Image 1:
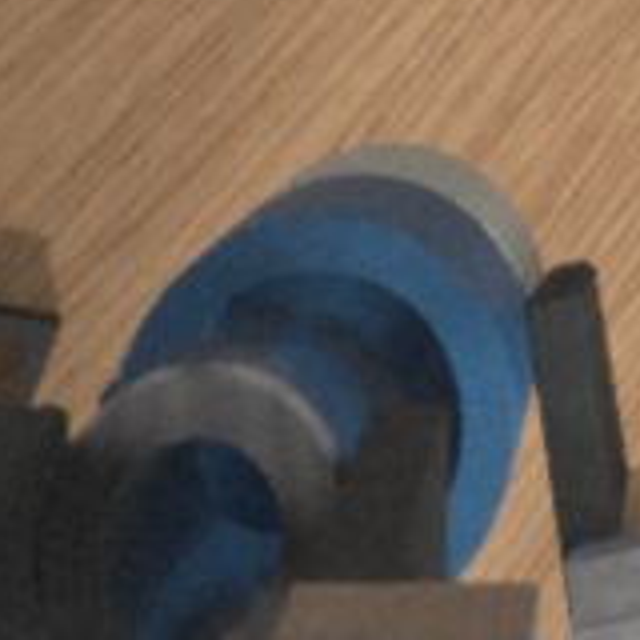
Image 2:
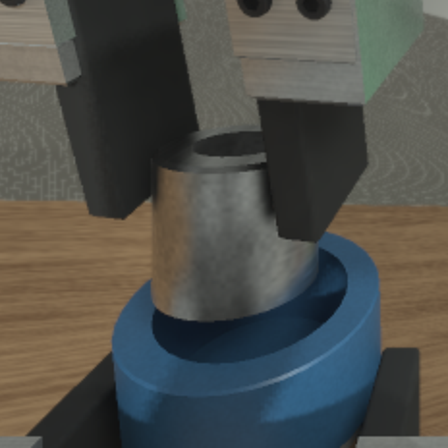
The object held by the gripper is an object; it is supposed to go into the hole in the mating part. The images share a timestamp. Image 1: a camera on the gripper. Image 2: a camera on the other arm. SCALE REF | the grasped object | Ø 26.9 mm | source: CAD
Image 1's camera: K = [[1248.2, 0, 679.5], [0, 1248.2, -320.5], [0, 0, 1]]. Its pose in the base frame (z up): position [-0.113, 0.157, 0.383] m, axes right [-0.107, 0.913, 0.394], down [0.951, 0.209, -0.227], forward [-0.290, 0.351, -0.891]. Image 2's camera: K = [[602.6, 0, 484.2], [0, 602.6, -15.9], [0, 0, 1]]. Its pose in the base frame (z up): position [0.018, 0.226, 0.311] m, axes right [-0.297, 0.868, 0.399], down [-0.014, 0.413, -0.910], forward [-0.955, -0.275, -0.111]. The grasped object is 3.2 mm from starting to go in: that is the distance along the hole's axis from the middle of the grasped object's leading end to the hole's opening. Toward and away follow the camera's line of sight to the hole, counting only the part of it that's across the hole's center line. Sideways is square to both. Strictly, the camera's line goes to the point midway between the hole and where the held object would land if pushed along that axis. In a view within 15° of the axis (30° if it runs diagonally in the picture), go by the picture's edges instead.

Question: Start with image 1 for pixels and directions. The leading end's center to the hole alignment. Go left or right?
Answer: right

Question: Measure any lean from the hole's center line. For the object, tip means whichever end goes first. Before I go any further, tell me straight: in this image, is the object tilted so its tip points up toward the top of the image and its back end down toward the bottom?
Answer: No
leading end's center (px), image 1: (276, 447)
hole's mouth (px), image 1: (311, 429)
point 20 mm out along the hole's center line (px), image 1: (248, 532)
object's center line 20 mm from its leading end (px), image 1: (205, 524)
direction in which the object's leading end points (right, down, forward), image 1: [0.00, 0.26, 0.97]
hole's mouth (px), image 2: (255, 293)
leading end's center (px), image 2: (238, 276)
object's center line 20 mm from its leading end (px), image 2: (240, 162)
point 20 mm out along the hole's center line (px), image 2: (248, 186)
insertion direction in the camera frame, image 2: [0.00, 0.99, 0.15]
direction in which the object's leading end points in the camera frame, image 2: [-0.02, 1.00, 0.02]
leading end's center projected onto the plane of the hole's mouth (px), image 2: (240, 293)
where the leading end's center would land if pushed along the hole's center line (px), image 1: (286, 433)
